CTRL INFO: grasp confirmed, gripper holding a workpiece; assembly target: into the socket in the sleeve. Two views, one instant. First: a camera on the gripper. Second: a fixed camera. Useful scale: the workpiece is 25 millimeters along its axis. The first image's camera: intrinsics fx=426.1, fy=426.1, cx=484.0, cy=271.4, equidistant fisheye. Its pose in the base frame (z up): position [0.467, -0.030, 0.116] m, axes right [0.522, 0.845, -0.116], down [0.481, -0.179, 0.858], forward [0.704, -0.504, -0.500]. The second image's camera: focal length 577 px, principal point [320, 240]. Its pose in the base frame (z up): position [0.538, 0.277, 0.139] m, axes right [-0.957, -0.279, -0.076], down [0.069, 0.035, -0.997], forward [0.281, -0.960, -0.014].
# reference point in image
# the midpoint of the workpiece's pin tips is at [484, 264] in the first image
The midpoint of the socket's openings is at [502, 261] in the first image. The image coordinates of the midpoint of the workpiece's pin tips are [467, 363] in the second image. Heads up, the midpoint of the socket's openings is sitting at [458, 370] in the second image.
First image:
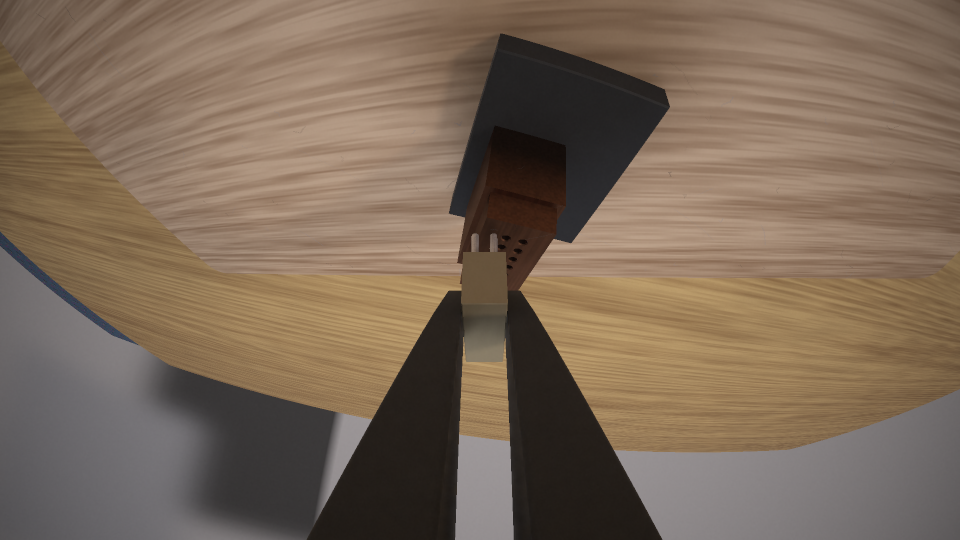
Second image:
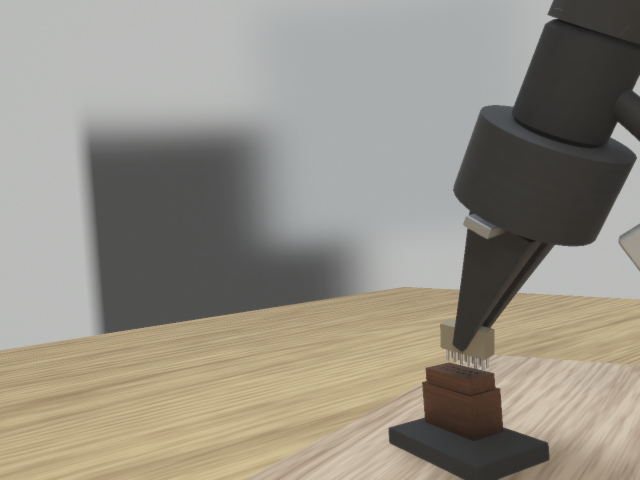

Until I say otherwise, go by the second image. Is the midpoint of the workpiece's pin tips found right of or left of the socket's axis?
right
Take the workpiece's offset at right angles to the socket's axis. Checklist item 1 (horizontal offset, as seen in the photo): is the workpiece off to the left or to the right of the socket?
Right
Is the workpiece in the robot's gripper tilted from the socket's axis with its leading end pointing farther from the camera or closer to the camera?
farther
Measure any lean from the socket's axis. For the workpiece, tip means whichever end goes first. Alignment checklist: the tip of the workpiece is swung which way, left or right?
left
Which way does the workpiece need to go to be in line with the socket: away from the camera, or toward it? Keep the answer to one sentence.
It needs to go toward the camera.
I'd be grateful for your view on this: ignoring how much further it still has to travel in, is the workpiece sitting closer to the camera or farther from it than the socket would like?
farther
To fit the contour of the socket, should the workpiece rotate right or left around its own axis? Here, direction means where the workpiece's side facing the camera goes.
left
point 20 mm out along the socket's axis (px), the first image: [496, 320]
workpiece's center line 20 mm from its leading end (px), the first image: [484, 321]
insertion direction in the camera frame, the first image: [0.12, -0.86, 0.50]
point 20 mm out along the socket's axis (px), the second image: [456, 338]
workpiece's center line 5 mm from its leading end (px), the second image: [467, 356]
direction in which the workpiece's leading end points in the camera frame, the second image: [0.07, 0.98, 0.19]
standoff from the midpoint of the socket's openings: 3.5 mm
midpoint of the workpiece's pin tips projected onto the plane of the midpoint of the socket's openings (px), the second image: [467, 369]
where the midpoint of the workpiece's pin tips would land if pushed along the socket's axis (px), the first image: [485, 254]
